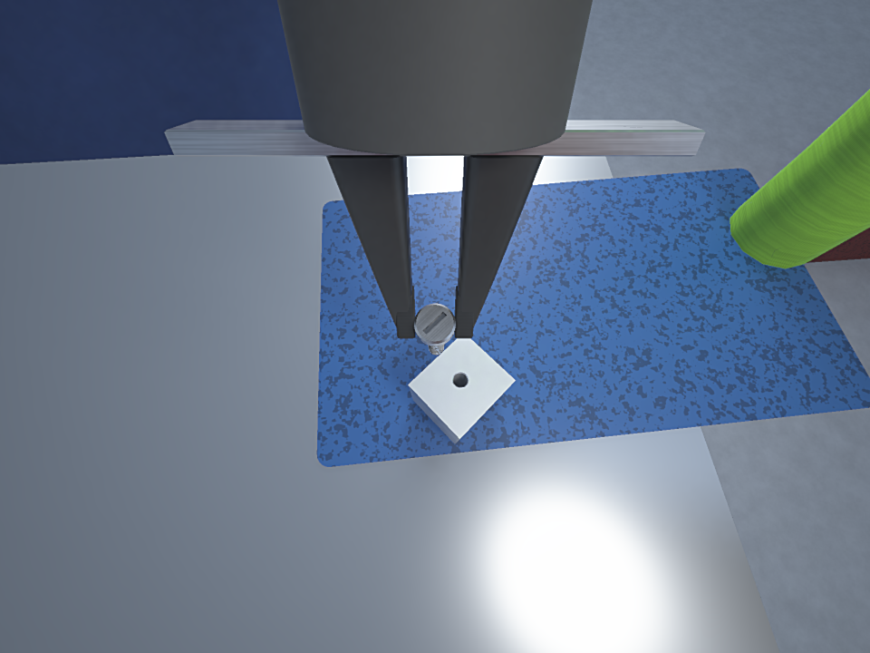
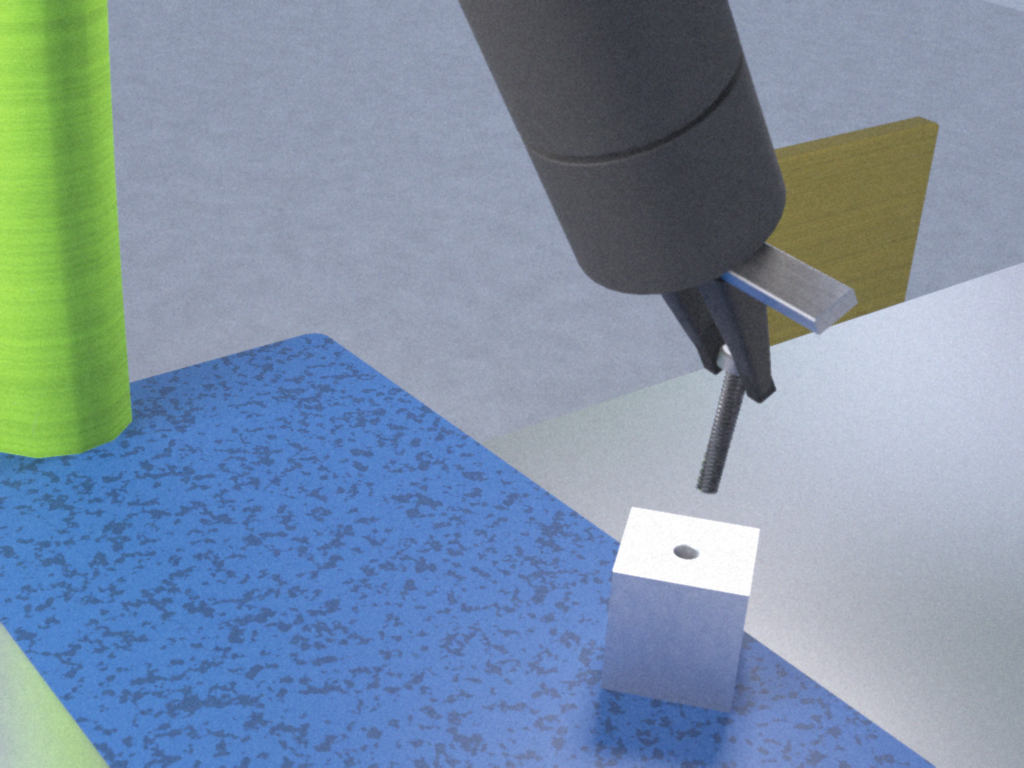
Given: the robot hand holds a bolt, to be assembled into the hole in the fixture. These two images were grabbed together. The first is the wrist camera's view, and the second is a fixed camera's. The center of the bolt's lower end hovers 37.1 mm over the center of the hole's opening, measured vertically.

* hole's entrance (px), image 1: (460, 380)
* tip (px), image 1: (436, 347)
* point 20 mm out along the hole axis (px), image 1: (462, 371)
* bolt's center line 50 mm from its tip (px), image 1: (434, 323)
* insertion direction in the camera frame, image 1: [0.00, 0.37, 0.93]
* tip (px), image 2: (706, 489)
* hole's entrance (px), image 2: (686, 551)
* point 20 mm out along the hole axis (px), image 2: (692, 505)
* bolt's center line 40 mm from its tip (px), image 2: (735, 383)
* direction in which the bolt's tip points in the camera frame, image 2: [-0.18, 0.90, 0.41]
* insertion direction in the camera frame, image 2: [-0.05, 0.88, 0.47]
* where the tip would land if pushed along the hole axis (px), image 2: (693, 579)
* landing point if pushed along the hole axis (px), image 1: (436, 366)

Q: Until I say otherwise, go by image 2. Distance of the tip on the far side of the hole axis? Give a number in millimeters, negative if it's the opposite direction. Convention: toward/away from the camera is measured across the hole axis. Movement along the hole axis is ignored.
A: -16

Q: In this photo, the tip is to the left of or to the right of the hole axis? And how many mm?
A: right, 4 mm

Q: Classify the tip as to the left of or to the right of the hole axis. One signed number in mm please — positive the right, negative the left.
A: 4

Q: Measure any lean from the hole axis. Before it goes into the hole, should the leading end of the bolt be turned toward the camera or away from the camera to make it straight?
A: away

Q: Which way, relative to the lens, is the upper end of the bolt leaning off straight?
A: Away from the lens

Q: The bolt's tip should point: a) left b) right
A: b

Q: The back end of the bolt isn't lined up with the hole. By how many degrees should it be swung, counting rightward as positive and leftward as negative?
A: -6.7°

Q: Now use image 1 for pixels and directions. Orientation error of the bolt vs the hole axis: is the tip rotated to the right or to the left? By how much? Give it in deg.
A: right, 0.8°

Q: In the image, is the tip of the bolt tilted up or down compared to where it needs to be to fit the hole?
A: up

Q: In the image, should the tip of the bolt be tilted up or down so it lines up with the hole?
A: down
